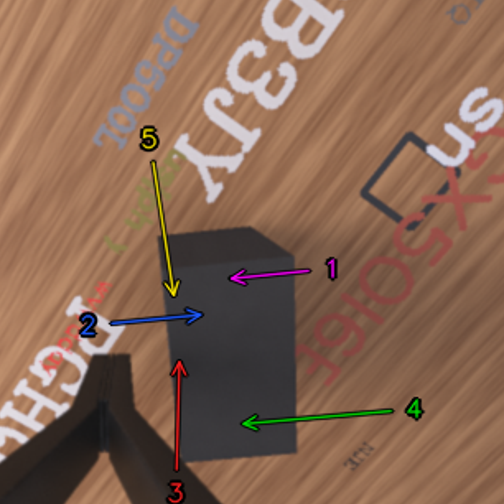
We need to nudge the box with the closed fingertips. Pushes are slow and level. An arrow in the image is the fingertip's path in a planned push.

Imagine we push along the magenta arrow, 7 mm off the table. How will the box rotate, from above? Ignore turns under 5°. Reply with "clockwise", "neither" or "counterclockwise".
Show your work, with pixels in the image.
The push goes from [308, 270] to [231, 278].
In the image, it goes mostly left.
The center of mass is at [219, 332]. Projected to the push's height, it's at [211, 313].
The push's line passes above the center of mass.
Pushing left, above the center of mass, turns it counterclockwise.
Answer: counterclockwise
